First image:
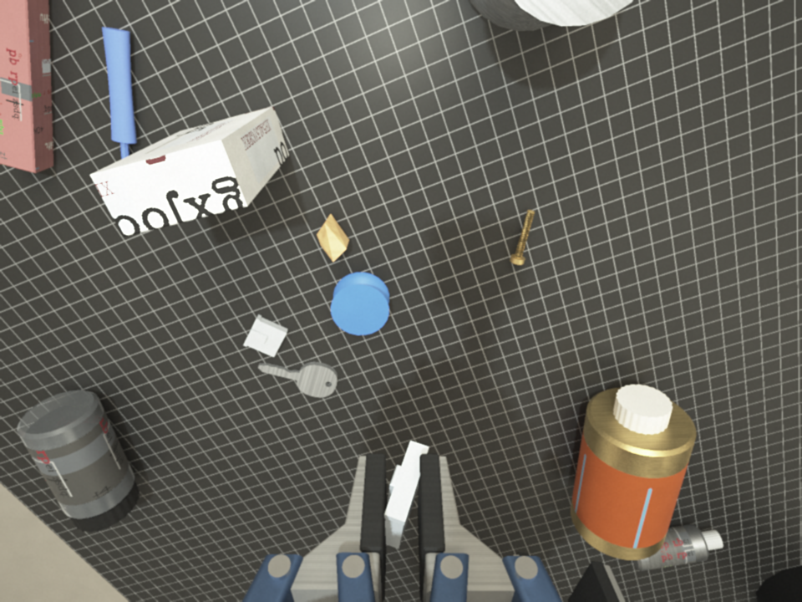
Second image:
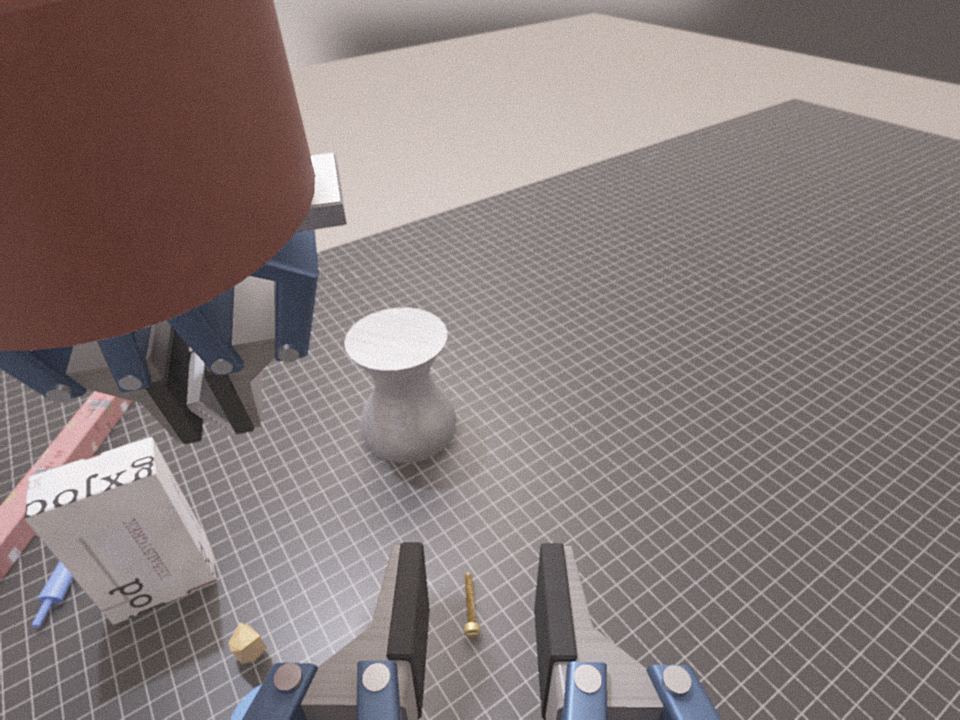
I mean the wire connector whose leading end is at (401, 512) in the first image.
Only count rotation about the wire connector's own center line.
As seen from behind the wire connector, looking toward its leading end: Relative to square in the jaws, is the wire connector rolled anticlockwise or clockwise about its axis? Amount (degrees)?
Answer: clockwise, 17.8 degrees
